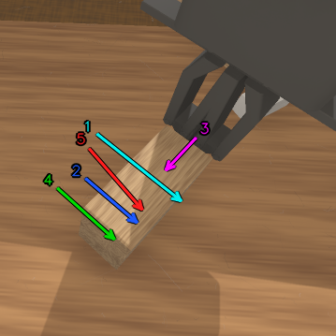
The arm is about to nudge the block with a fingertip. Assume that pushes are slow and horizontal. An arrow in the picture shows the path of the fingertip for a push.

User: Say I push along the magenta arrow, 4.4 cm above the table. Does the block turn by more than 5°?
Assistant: No
